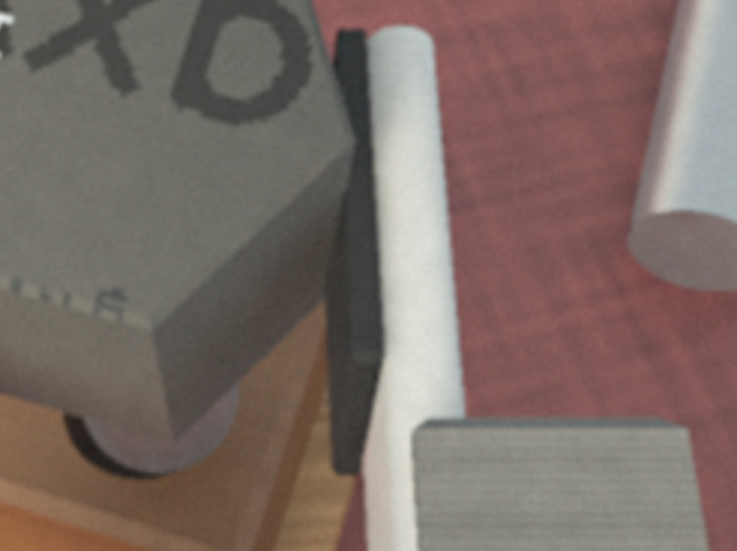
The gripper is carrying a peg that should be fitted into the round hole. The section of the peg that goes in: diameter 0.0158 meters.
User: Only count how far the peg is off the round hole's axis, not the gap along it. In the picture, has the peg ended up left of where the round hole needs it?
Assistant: No
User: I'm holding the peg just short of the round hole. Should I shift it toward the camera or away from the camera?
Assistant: I should shift it away from the camera.
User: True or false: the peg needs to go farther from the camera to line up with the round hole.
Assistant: True
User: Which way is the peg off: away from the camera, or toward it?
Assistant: toward
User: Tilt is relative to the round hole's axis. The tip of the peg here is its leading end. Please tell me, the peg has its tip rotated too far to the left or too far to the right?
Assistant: Too far to the right.
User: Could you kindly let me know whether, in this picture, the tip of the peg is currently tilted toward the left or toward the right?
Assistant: The tip is tilted toward the right.
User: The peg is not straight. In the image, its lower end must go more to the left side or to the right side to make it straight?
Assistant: left
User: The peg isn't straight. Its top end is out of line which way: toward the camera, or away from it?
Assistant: toward
